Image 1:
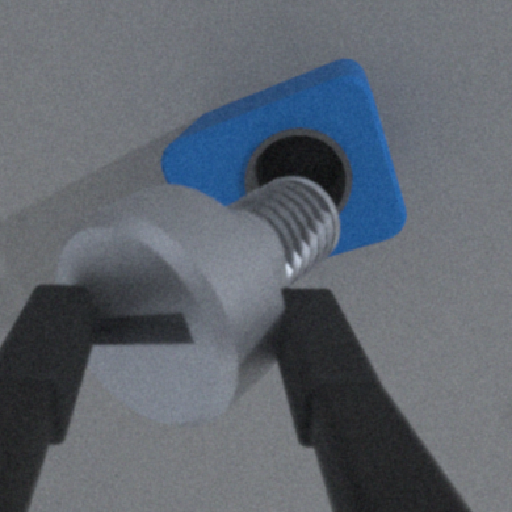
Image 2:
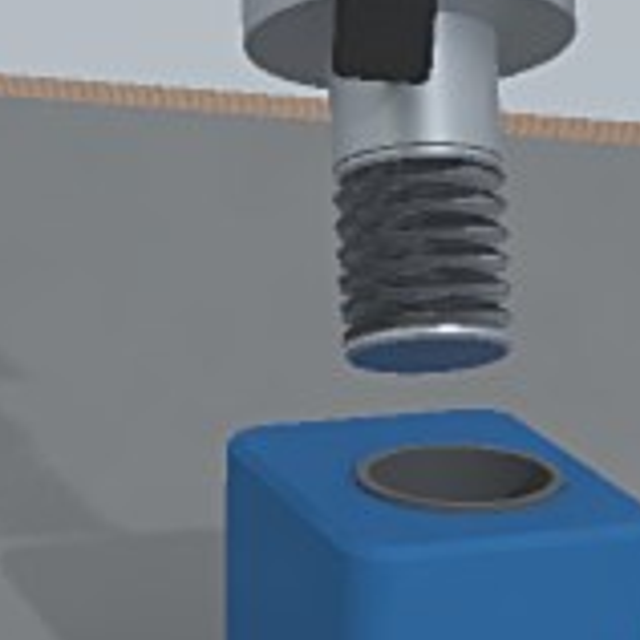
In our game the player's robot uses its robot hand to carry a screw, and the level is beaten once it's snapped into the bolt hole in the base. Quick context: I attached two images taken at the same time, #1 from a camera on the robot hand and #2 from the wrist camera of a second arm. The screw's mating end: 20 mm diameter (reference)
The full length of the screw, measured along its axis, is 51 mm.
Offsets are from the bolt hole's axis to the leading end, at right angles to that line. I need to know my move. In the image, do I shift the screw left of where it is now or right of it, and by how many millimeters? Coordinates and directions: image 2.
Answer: Right of it, 4.0 mm

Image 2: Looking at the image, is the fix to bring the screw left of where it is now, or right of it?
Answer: The fix is to bring it right.

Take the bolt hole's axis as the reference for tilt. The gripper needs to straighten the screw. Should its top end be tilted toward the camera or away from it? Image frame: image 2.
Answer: toward

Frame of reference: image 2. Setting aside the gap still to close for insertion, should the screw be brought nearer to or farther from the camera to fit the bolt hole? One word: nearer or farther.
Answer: farther

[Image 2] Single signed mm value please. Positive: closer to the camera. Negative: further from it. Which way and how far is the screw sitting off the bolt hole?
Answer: 1.5

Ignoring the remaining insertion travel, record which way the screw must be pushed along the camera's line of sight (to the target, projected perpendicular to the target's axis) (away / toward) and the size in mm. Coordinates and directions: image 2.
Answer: Away, 1.5 mm

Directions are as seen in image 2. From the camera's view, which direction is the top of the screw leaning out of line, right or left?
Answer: Left

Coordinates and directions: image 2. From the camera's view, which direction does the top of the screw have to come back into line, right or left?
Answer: Right

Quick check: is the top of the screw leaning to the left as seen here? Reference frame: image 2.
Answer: Yes.
